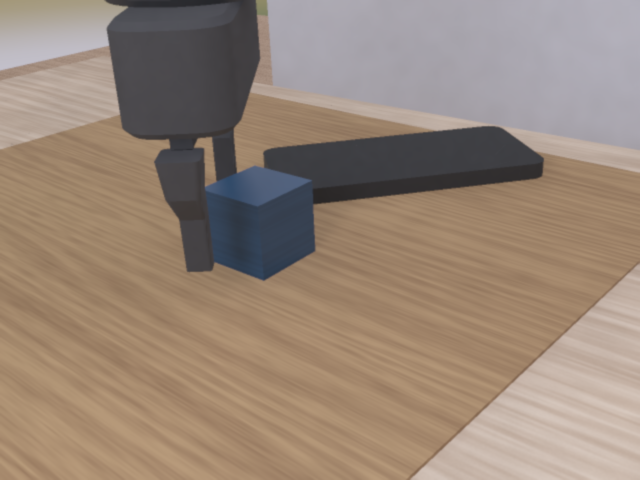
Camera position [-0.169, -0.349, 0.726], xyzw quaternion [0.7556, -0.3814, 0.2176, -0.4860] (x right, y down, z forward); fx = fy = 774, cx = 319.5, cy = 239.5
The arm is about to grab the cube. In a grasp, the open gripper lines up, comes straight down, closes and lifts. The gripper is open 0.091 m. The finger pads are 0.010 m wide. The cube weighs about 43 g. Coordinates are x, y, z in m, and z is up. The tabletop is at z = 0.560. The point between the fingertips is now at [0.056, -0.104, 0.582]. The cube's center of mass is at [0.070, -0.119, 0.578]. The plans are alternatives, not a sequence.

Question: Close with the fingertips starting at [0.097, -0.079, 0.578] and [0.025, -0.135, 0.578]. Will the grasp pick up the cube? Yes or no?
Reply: No

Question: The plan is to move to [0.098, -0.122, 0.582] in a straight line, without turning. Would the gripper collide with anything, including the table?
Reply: No

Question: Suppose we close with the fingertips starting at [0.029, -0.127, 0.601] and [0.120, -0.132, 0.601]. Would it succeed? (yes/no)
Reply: no

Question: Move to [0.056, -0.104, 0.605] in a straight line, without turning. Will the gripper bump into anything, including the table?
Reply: No.

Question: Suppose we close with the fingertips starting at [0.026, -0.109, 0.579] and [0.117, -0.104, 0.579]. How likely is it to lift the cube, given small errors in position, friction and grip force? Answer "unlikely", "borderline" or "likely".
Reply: likely

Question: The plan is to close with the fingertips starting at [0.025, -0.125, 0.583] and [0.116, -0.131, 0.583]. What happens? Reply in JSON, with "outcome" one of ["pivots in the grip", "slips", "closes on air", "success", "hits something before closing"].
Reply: {"outcome": "success"}

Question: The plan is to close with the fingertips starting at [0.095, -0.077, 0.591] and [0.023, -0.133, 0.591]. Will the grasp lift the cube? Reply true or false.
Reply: false

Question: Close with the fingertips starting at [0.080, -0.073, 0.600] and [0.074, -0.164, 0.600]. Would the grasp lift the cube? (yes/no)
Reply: no

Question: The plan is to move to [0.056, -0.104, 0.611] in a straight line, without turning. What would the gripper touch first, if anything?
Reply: Nothing

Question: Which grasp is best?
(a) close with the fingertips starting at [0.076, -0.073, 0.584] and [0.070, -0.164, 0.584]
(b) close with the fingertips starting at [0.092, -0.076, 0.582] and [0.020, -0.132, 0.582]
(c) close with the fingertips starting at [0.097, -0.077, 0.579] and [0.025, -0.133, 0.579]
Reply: (a)
